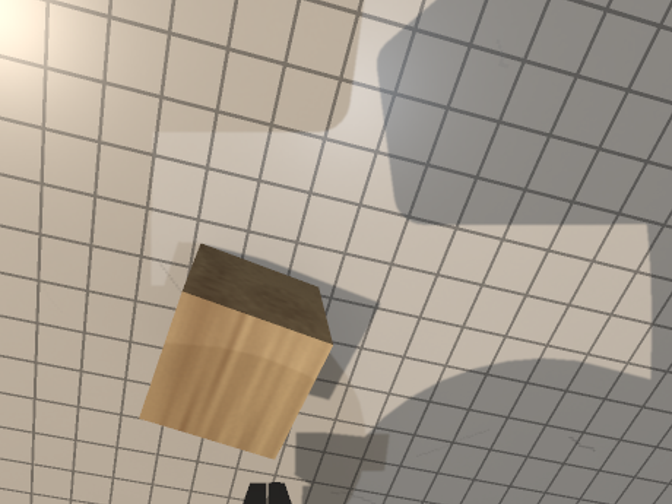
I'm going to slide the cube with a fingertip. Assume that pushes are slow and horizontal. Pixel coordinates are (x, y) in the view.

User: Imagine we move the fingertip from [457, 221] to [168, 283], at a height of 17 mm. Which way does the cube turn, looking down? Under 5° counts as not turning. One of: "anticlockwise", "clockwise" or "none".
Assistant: anticlockwise
